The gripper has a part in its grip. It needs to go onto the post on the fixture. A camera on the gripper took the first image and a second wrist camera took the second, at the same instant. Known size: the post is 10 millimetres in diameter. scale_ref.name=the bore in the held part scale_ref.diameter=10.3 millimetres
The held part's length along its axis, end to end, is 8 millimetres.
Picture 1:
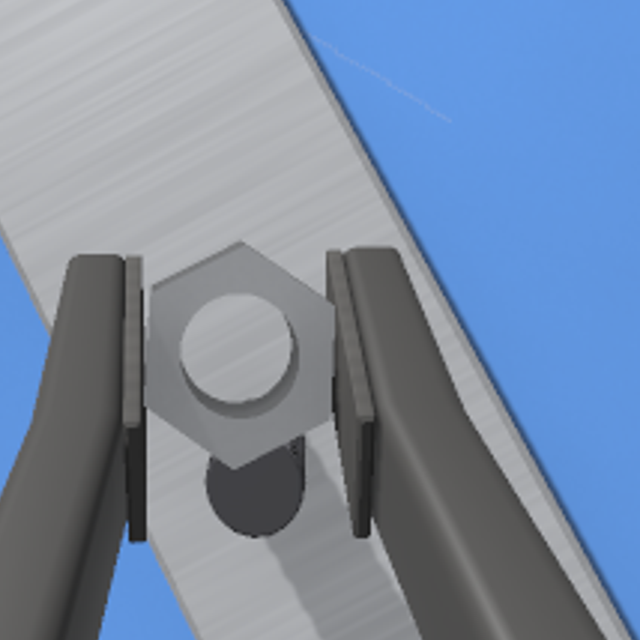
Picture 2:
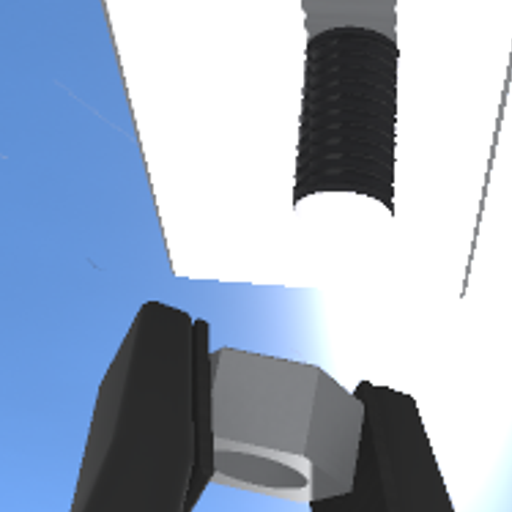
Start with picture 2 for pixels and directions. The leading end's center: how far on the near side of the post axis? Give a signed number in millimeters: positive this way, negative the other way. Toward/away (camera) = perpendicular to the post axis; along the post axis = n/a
-14

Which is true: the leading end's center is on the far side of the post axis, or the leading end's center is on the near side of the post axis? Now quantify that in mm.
14 mm to the far side

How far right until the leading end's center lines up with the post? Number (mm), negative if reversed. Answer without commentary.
5

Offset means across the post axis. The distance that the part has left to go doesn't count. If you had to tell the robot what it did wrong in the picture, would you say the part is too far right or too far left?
I'd say it's too far left.
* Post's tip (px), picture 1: (254, 486)
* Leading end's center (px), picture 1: (235, 343)
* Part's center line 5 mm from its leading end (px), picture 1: (237, 350)
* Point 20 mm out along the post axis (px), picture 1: (246, 547)
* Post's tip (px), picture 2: (342, 213)
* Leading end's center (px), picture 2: (272, 383)
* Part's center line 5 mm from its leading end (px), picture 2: (262, 433)
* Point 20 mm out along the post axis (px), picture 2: (328, 426)
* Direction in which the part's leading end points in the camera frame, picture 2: [0.23, -0.80, 0.55]
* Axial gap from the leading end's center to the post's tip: 12 mm
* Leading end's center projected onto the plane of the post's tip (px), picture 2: (282, 268)
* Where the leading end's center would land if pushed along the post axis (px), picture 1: (241, 324)

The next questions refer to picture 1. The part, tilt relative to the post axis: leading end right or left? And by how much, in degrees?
6° left

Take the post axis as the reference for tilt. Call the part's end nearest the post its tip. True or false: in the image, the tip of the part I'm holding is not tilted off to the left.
False

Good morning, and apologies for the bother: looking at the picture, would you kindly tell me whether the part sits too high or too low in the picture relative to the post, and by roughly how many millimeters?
Too high, by 15 mm

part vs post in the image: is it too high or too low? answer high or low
high
